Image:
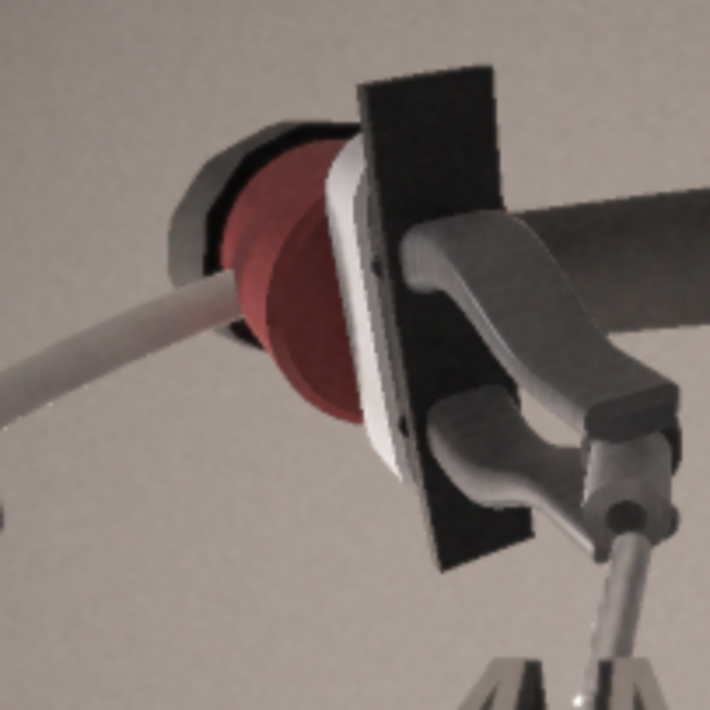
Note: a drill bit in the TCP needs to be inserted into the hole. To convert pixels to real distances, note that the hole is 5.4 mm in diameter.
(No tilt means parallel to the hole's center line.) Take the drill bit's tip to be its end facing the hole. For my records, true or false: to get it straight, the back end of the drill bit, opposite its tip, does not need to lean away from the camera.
True
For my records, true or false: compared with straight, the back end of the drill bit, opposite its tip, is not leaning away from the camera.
False
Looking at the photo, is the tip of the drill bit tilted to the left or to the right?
To the right.
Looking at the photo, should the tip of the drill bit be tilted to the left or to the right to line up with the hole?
To the left.
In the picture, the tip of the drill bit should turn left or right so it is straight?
left
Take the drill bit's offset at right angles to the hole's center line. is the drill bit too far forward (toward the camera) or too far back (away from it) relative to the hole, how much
too far back, 0.9 mm
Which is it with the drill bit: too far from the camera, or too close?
Too far from the camera, 0.9 mm.
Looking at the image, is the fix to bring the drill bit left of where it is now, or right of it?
The fix is to bring it left.
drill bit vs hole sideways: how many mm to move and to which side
1.0 mm, left
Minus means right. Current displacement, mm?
-1.0 mm
